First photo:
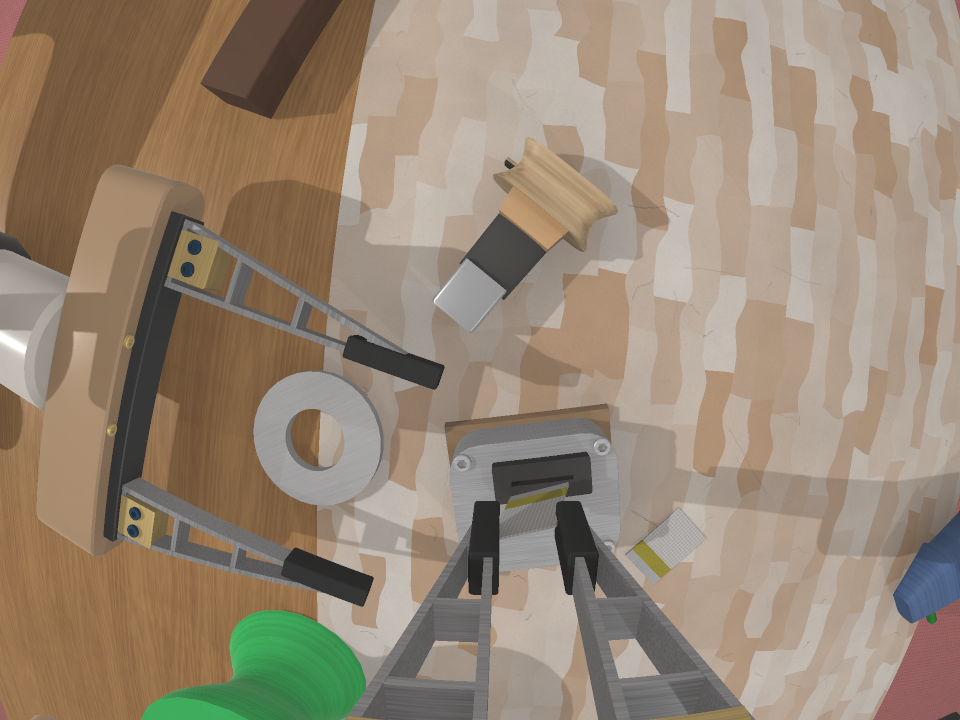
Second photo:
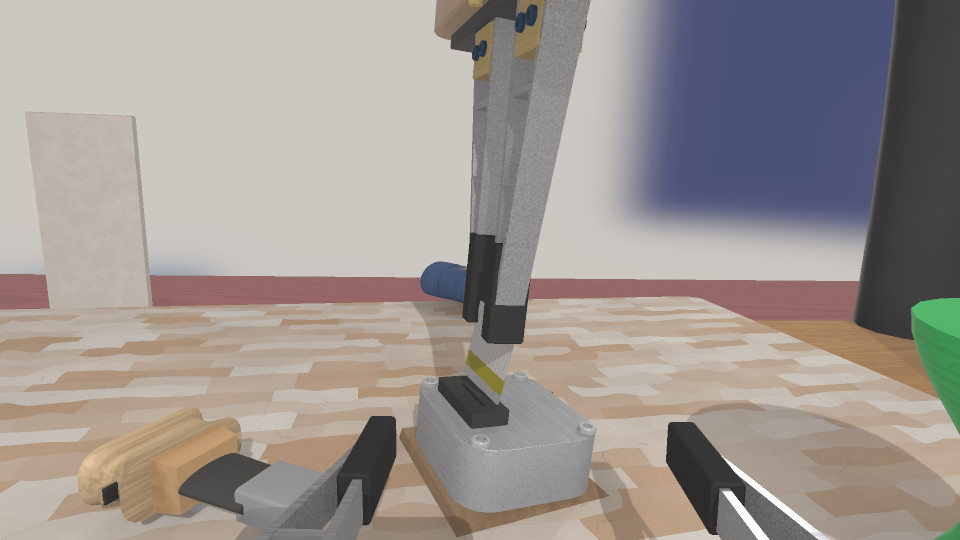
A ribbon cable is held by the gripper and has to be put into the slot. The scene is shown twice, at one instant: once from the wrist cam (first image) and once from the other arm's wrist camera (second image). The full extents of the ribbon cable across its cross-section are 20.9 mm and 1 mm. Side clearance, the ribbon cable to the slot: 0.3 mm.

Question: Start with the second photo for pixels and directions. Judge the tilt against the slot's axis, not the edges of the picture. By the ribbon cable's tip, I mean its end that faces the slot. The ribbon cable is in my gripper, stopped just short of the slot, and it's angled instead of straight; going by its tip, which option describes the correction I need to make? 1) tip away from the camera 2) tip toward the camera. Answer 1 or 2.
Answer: 2

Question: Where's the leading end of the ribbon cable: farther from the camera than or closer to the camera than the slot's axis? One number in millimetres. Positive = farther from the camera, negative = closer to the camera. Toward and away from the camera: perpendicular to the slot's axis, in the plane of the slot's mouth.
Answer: 0

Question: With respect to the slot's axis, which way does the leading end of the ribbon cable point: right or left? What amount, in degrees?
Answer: Left, 7 degrees

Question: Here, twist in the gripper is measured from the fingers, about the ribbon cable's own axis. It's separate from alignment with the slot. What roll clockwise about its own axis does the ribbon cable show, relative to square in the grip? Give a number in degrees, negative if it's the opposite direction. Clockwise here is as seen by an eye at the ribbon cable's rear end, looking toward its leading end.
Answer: -21

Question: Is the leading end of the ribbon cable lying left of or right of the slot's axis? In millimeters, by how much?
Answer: Right, 3 mm

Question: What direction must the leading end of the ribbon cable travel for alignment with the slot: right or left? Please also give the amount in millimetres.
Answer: Left, 3 mm

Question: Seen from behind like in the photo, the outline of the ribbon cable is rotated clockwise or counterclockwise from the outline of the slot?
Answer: counterclockwise

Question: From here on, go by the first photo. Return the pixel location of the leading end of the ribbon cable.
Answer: [539, 490]

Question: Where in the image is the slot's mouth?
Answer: [542, 481]

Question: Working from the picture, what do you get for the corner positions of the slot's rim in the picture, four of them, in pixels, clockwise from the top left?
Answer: [511, 482], [573, 475], [573, 479], [512, 486]

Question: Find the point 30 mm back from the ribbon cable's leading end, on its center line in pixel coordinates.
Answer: [522, 533]

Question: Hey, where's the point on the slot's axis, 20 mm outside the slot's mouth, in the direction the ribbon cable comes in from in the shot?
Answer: [547, 505]

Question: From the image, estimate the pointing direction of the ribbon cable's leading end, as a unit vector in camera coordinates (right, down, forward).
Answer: [0.27, -0.19, 0.95]

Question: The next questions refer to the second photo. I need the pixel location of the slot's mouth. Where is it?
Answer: [472, 393]

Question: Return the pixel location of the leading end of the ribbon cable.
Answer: [480, 387]

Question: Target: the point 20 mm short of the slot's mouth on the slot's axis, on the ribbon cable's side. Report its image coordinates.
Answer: [477, 340]

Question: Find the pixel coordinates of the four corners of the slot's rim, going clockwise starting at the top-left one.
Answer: [459, 382], [462, 381], [486, 405], [482, 405]

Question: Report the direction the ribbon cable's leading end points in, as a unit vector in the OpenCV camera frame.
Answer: [-0.21, 0.91, 0.36]

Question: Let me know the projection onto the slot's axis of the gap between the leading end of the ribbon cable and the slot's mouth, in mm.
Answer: 3 mm

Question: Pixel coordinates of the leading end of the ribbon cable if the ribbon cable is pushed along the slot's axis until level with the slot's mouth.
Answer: [479, 394]

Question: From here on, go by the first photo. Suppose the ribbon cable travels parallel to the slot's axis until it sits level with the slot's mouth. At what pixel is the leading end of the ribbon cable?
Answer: [539, 487]
